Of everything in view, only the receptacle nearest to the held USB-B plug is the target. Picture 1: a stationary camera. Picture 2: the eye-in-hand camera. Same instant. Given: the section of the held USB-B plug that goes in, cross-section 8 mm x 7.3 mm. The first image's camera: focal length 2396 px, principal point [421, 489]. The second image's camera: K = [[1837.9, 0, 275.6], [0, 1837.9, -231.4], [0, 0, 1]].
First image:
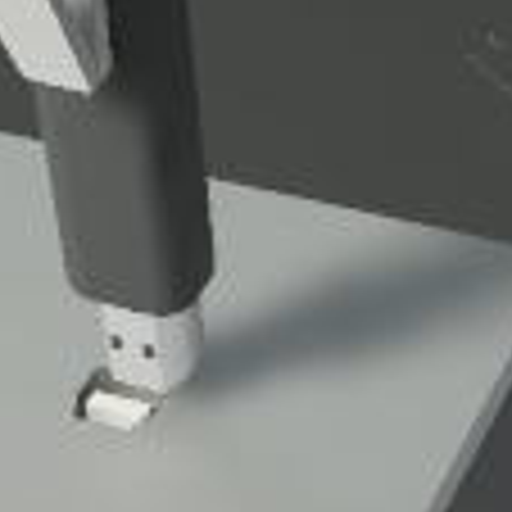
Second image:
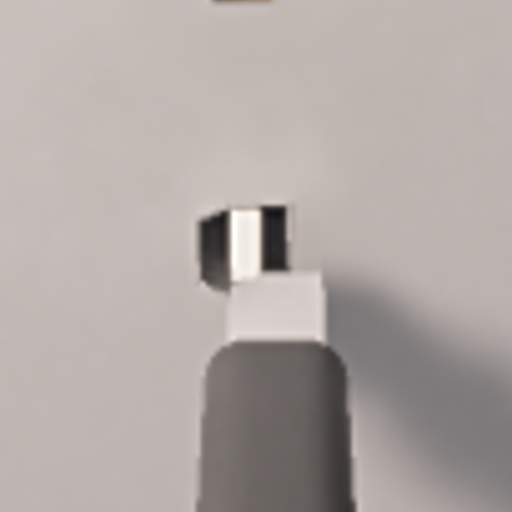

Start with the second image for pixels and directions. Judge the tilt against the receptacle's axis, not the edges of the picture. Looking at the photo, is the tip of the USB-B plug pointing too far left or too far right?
It's pointing too far right.

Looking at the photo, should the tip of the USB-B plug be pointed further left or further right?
It should be pointed further left.

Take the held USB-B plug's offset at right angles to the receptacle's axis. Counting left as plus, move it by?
2.1 mm

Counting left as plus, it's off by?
-2.1 mm

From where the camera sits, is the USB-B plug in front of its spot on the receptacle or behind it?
behind
